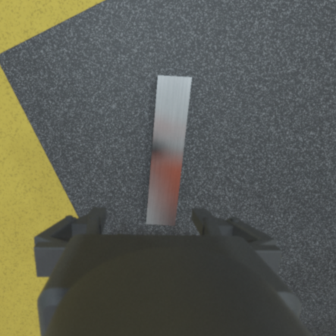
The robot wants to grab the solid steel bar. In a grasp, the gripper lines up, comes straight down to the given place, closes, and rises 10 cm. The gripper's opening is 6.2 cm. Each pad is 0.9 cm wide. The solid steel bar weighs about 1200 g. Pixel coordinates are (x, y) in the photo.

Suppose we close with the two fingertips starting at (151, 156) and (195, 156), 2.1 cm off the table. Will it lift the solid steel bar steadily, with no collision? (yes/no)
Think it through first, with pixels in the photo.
Way in: clear.
Between the pads: nothing. They close 0.5 cm short of it.
Answer: no
